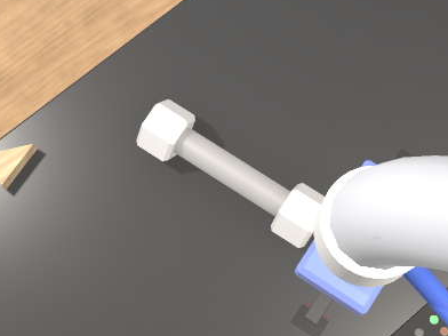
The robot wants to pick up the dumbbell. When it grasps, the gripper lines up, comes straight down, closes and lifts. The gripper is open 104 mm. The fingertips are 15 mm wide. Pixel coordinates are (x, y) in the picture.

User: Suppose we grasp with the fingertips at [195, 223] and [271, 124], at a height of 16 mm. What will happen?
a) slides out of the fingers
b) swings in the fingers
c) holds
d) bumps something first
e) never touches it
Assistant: c
